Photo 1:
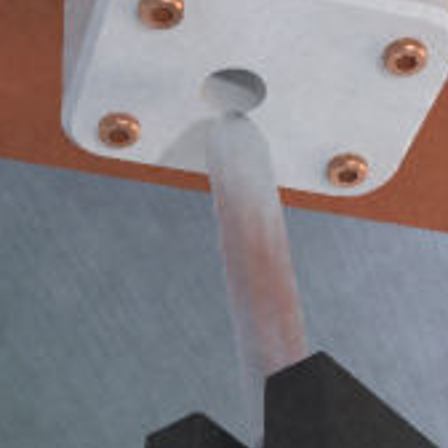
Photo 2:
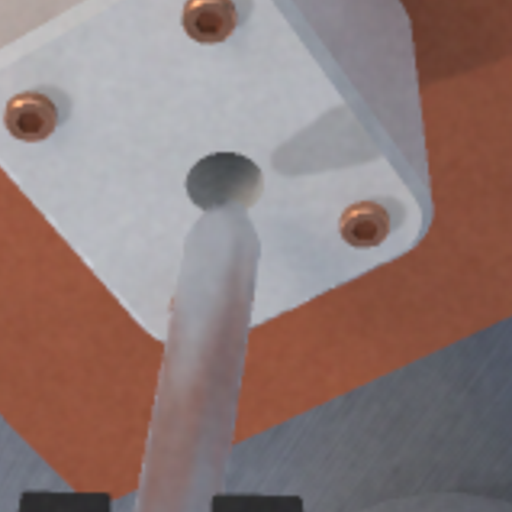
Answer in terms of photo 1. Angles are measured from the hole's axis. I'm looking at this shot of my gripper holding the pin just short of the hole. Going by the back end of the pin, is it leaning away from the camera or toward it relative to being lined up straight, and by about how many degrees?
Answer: Toward the camera, 4°
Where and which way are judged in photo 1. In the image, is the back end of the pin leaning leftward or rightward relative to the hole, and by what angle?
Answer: Rightward, 5°
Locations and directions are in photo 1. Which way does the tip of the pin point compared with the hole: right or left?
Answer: Left
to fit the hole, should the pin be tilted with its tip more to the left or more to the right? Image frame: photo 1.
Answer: right
